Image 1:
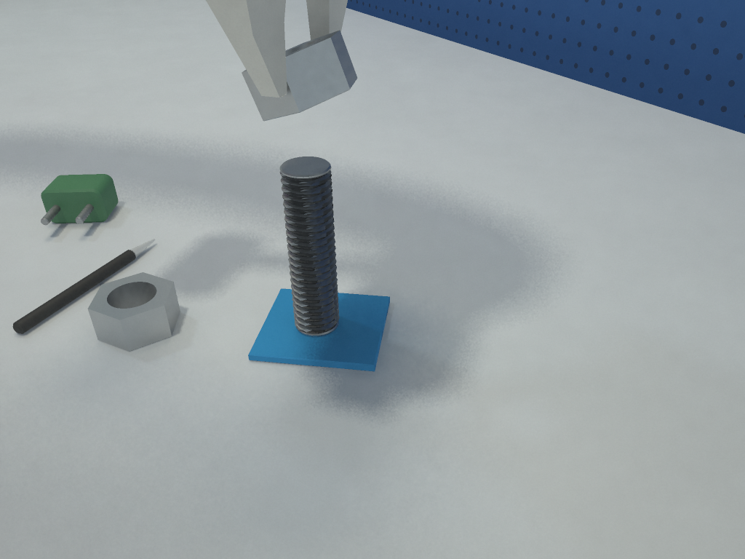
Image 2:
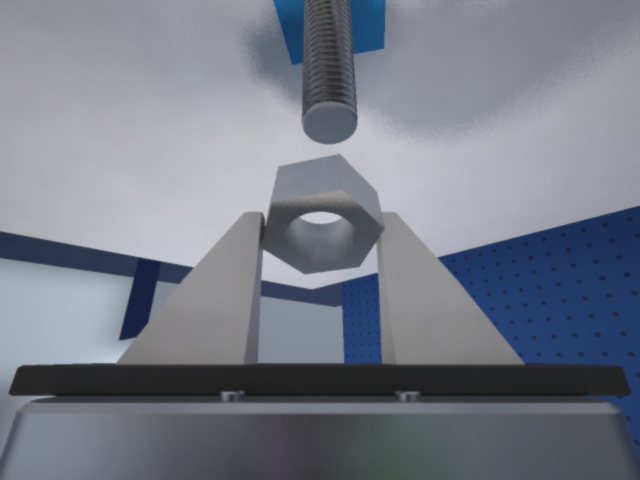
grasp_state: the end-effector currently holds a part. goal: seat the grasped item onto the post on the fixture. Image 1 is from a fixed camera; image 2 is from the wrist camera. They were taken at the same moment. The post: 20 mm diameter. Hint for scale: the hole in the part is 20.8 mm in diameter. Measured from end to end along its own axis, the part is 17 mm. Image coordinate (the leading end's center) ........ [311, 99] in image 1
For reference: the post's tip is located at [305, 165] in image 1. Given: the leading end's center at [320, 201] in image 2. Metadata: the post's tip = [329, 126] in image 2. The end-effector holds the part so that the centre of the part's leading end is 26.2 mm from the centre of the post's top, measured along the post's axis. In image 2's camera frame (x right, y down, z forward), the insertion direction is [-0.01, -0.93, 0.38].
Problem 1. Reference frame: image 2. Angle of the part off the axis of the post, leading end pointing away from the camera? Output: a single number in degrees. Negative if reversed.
20.7
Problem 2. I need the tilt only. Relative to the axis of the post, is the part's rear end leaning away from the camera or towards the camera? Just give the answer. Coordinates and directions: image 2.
towards
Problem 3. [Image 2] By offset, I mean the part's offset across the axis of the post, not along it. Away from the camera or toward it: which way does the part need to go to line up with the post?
toward
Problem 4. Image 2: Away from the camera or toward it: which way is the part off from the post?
away
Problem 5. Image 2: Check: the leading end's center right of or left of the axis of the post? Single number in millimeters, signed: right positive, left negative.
-3.4
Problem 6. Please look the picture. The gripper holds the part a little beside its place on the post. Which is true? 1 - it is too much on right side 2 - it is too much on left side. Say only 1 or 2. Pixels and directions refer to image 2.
2
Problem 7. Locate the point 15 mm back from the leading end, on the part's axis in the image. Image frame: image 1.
[294, 56]
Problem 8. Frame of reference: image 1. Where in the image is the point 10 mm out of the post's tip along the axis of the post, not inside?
[303, 139]
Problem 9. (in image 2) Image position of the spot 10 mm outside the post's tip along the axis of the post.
[330, 149]
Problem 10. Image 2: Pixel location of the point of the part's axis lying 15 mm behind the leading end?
[320, 233]
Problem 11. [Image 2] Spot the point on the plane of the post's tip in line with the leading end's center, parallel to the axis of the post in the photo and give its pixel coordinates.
[320, 138]
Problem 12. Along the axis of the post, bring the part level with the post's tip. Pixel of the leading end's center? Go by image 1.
[316, 170]
